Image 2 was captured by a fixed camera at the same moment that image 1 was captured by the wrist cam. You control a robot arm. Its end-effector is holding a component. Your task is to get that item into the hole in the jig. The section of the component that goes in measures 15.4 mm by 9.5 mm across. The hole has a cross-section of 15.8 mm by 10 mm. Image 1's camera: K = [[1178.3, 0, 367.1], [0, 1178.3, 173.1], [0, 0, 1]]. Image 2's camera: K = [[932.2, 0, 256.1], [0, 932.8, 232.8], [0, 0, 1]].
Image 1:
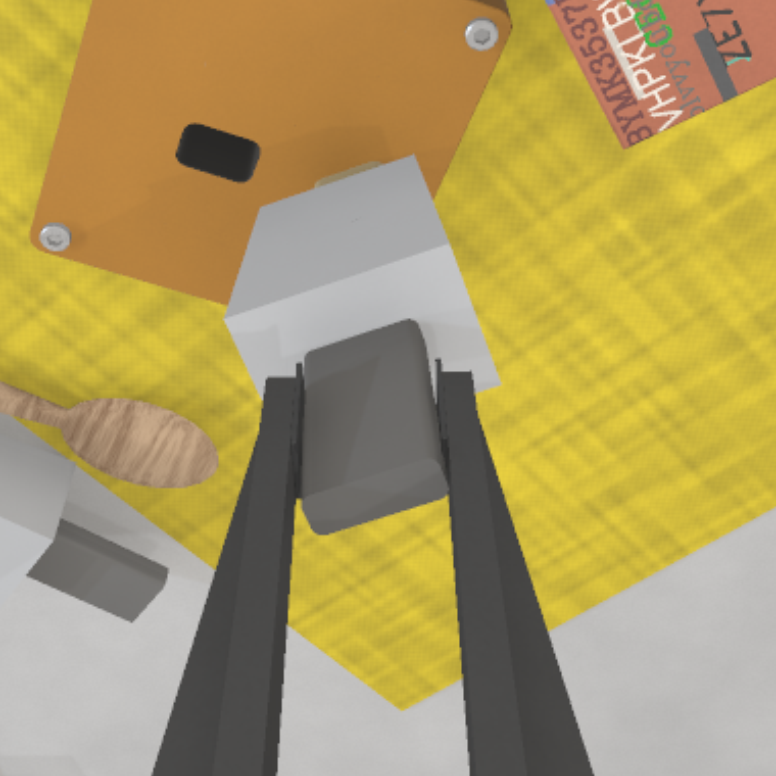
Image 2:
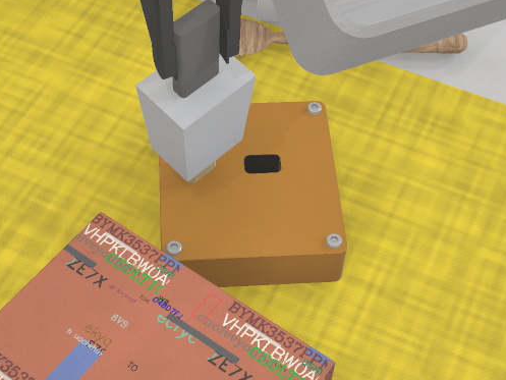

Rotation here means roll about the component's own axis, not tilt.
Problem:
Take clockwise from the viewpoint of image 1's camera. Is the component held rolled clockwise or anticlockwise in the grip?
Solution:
Anticlockwise
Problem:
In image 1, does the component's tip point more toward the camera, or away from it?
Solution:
Away
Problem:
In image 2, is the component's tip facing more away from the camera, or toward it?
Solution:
Away
